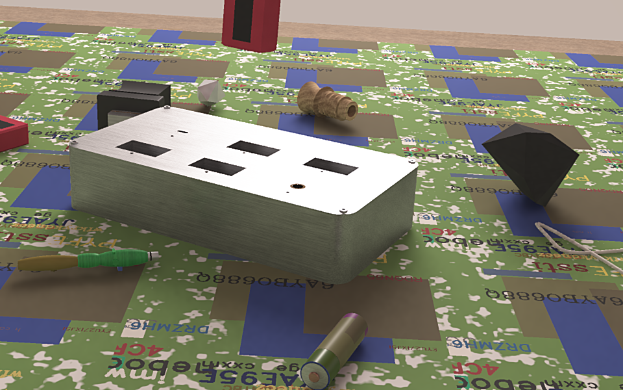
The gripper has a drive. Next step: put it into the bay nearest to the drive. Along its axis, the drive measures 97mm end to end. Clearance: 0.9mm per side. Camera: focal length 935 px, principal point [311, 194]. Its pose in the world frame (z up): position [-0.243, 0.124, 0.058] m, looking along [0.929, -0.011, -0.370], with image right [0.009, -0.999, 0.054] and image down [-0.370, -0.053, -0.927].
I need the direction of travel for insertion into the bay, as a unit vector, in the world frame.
[0.00, 0.00, -1.00]
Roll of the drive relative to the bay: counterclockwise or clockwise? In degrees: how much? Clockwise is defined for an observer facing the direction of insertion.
6° clockwise
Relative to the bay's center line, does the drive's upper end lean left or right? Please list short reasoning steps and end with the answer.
Leading end at [248, 48]
20 mm back along its center line: [251, 14]
If it were straight, that would be at [249, 14]
The difference has a component of 1.6 px right
At about 1.72 px/mm, that's 1.6 / 1.72 = 0.9 mm
Its upper end leans asin(0.9 / 20) = 3° that way, so its leading end points left
Answer: Right
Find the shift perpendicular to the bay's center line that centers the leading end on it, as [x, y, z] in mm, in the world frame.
[10.6, -4.3, 0.0]
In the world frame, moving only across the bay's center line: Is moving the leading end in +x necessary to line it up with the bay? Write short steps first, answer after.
Move right ≈ 5.0 mm, along [0.06, -1.00, 0.00]
Move away from the camera ≈ 10.3 mm, along [1.00, 0.06, 0.00]
x: 5.0 × 0.06 + 10.3 × 1.0 = 10.6 mm
Answer: Yes
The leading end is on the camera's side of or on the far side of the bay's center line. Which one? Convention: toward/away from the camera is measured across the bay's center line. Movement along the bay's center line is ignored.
Camera's side
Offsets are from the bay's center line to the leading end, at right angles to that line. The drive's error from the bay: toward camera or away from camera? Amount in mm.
Toward camera, 10.3 mm.
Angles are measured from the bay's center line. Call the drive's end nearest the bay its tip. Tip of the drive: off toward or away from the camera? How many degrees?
Toward, 5°
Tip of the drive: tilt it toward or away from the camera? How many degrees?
Away, 5°
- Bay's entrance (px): [253, 148]
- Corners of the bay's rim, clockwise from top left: [225, 147], [240, 140], [282, 149], [267, 157]
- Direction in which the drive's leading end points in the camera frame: [-0.10, 0.95, 0.29]
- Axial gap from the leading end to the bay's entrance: 65.5 mm
